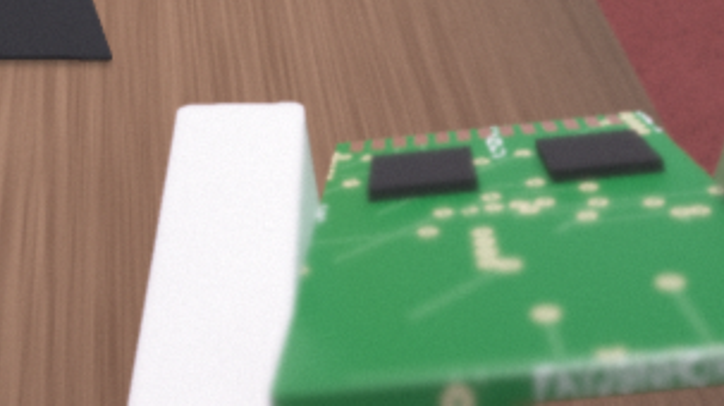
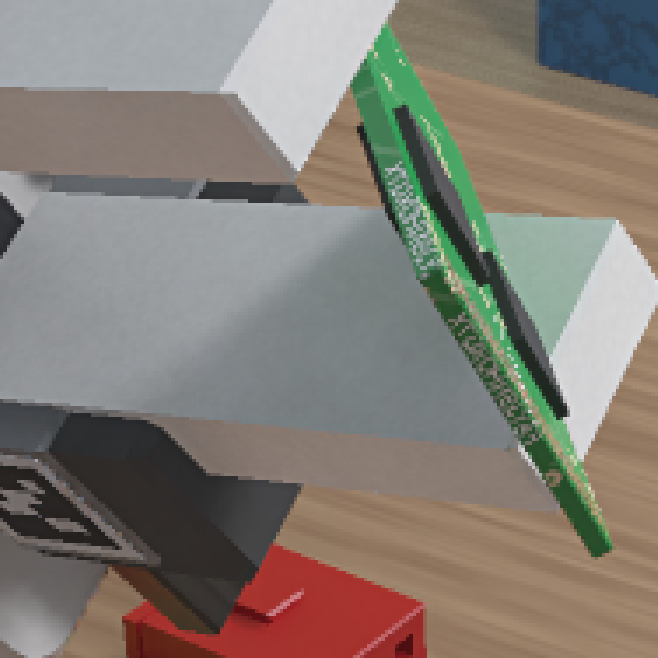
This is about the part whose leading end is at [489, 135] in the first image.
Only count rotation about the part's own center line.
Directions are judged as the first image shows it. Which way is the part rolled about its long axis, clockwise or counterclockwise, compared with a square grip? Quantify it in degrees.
Counterclockwise, 4.7 deg

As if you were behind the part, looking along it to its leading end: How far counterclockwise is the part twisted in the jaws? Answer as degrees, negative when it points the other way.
4.7

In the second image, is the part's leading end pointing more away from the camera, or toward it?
Toward

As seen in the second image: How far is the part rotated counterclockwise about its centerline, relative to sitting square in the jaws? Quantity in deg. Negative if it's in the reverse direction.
-4.7
